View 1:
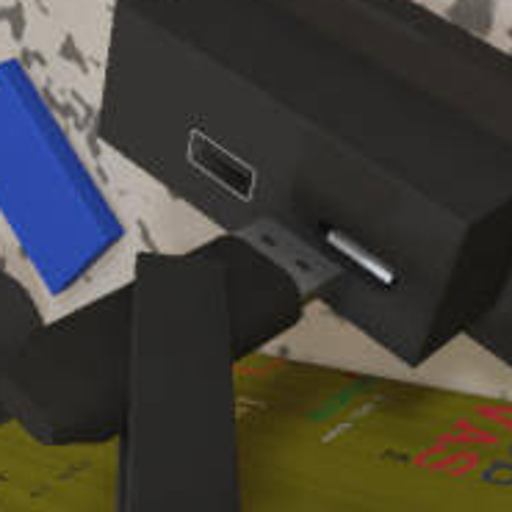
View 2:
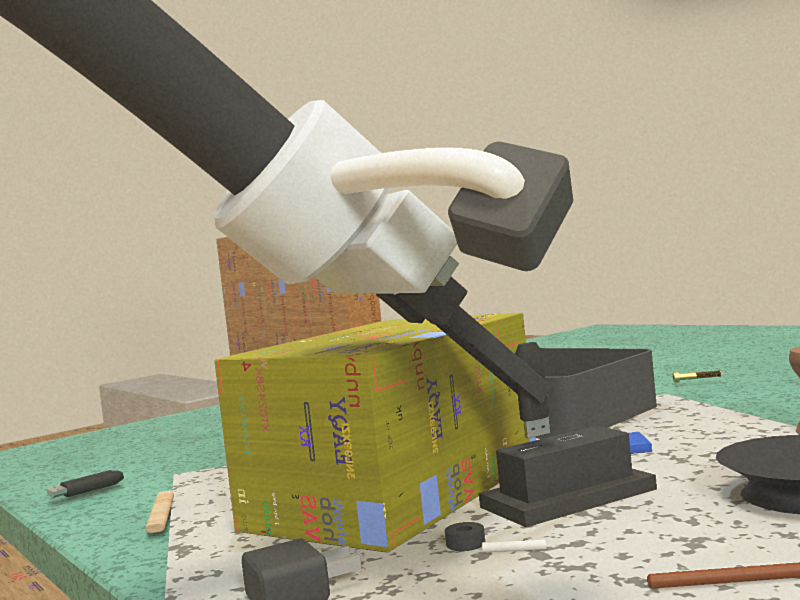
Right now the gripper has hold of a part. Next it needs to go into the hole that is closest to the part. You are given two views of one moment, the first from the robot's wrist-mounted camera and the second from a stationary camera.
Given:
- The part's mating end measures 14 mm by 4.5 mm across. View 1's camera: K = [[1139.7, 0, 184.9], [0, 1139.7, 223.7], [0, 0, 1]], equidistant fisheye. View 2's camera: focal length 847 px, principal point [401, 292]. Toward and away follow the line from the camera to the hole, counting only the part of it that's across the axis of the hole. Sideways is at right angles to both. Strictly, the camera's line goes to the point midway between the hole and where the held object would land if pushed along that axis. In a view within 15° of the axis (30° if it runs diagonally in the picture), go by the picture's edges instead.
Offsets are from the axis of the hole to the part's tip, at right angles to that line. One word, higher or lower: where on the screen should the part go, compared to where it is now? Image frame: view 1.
lower

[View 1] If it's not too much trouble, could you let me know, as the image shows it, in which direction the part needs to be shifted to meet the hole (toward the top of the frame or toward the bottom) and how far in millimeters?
Toward the bottom of the frame, 4.4 mm

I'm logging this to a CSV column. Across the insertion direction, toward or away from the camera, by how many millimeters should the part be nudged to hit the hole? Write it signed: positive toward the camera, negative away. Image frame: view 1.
2.9

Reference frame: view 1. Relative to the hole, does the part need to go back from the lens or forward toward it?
Forward toward the lens, 2.9 mm.

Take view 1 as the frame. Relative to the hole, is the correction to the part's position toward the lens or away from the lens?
Toward the lens
